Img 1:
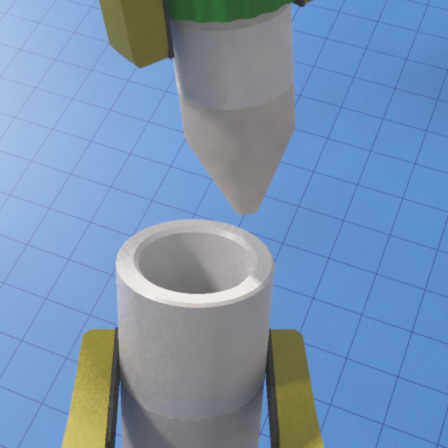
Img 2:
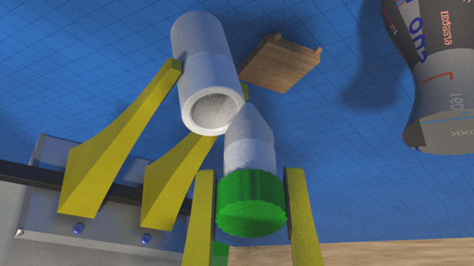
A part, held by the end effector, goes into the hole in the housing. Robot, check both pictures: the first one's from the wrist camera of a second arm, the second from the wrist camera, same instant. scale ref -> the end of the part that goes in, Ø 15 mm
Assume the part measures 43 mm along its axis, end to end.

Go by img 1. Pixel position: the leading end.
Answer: x=246, y=207
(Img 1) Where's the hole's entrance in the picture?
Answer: x=195, y=257
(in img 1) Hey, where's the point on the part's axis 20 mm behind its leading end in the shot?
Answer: x=235, y=84
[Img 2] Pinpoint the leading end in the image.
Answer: x=248, y=106
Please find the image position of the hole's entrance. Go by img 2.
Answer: x=214, y=113
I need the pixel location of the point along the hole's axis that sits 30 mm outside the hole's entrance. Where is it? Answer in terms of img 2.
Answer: x=230, y=181
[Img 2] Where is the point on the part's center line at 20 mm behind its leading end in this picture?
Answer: x=249, y=153
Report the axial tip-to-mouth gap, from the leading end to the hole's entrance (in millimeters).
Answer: 3.3
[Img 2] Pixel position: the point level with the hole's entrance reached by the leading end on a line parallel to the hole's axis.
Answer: x=246, y=100
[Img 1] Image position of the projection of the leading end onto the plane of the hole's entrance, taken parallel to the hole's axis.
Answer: x=245, y=226
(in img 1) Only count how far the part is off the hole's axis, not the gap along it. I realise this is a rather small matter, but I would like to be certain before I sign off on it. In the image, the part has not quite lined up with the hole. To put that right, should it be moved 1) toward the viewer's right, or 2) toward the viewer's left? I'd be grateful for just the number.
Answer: 2
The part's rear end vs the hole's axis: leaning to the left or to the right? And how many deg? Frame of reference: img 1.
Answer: 7° left
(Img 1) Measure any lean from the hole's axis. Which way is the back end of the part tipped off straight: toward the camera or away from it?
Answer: The back end is tipped toward the camera.
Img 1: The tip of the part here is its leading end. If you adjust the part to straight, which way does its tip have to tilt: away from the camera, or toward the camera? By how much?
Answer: Toward the camera, 8 degrees
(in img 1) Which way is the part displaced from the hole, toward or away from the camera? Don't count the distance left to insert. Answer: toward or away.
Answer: away
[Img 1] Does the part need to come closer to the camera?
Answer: Yes.
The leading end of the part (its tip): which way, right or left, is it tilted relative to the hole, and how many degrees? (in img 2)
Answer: Right, 11°
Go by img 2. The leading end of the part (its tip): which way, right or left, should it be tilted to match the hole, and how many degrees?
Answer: Left, 11°
